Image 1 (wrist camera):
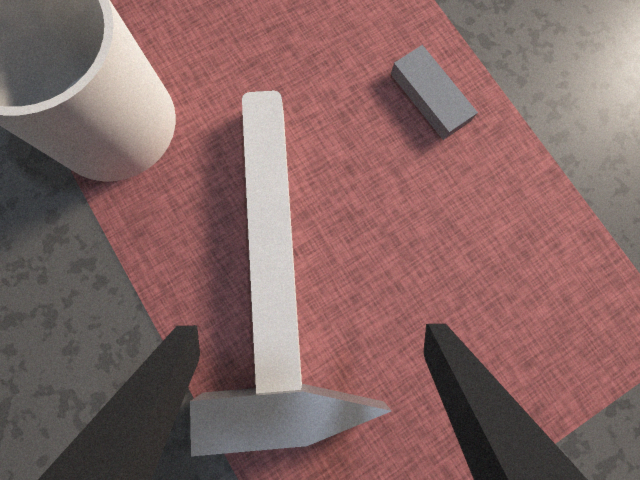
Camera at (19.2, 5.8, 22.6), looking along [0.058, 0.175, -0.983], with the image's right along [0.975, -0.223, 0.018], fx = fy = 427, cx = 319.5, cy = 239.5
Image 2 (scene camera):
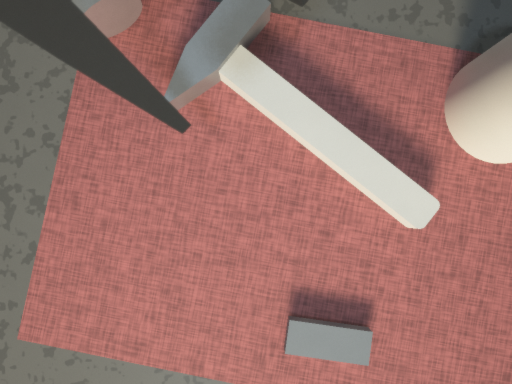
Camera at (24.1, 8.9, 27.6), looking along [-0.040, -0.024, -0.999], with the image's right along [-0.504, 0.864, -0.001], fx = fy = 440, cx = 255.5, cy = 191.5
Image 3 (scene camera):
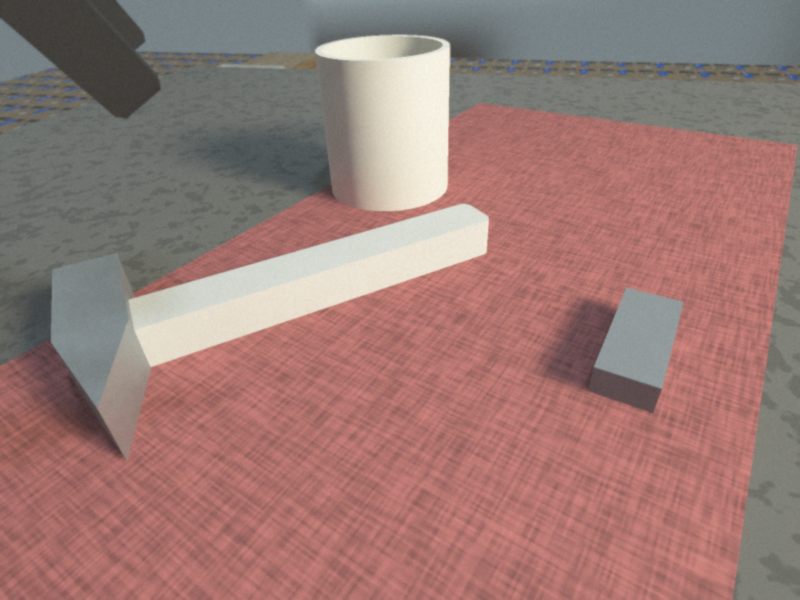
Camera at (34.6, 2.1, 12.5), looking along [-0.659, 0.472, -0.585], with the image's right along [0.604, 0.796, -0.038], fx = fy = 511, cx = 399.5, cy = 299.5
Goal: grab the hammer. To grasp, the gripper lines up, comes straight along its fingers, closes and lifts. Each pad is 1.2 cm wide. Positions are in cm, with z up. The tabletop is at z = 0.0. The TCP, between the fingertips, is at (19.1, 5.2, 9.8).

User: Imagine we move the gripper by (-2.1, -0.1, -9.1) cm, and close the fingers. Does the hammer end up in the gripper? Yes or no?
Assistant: Yes
